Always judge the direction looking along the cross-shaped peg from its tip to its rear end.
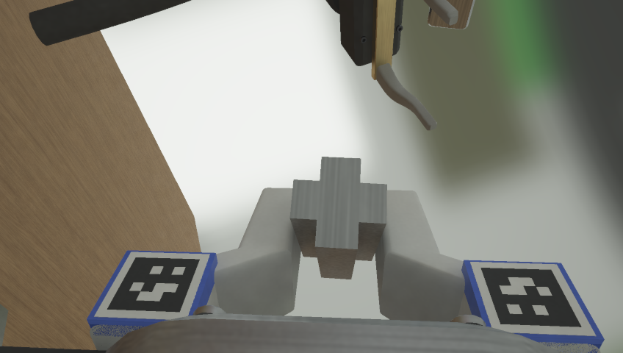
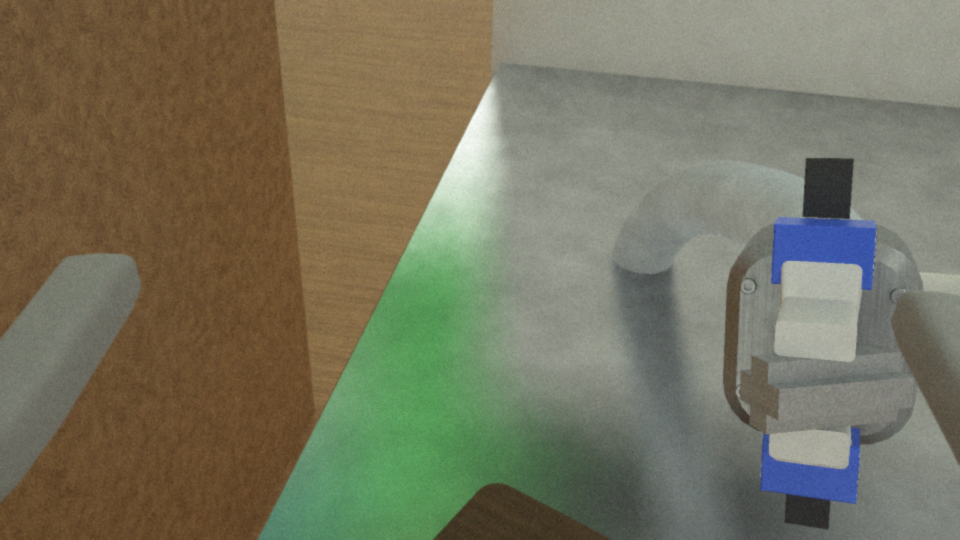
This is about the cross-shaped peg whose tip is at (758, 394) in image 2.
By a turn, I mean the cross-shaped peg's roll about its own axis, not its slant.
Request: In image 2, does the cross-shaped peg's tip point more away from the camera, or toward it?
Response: Toward
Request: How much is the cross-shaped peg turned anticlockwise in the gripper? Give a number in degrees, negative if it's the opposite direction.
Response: 2.0
